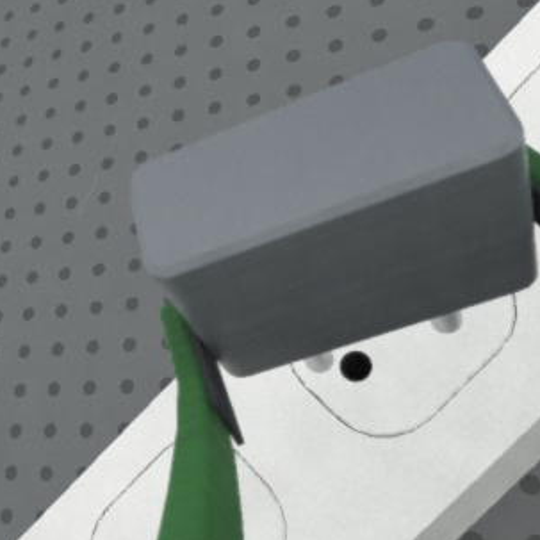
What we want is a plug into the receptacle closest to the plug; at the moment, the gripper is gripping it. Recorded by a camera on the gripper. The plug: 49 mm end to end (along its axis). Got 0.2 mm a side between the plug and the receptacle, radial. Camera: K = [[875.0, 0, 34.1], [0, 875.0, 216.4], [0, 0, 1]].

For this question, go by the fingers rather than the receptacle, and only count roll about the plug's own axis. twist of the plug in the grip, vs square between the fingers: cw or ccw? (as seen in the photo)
cw

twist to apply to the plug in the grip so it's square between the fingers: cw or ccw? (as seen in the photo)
ccw

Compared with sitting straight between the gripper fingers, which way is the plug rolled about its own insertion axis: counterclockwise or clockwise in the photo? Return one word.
clockwise

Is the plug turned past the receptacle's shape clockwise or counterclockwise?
clockwise

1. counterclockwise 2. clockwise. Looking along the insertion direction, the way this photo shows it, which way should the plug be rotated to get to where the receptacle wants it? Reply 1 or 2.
1

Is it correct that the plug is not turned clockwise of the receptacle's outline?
No

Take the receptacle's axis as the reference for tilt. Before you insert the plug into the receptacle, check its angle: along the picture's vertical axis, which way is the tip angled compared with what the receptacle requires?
Down

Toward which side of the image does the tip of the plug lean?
Left

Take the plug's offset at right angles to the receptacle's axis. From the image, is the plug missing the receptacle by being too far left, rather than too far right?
No

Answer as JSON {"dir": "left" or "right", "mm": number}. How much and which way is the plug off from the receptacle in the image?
{"dir": "right", "mm": 1.2}

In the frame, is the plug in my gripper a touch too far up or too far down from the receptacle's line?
down
